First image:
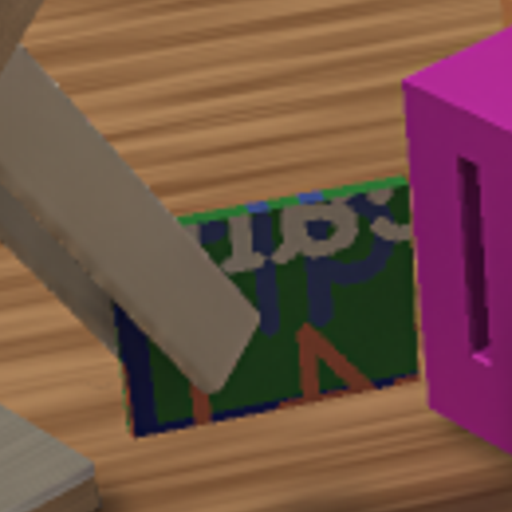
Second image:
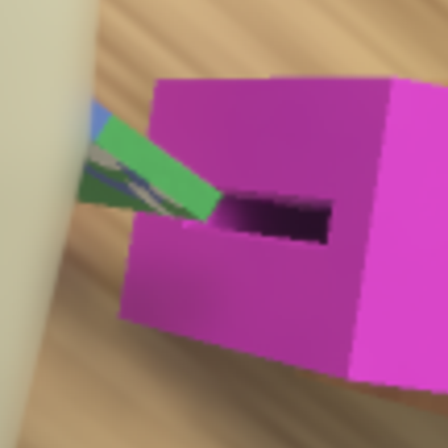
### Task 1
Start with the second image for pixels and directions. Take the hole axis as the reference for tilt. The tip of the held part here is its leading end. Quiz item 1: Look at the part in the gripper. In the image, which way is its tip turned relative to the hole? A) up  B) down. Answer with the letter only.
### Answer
B
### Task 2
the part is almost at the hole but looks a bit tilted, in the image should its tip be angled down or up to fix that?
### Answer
its tip should be angled up.
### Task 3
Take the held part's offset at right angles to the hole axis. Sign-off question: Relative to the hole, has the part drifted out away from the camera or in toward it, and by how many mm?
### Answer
In toward the camera, 2 mm
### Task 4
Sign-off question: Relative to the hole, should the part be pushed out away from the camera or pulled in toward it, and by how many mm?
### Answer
Out away from the camera, 2 mm
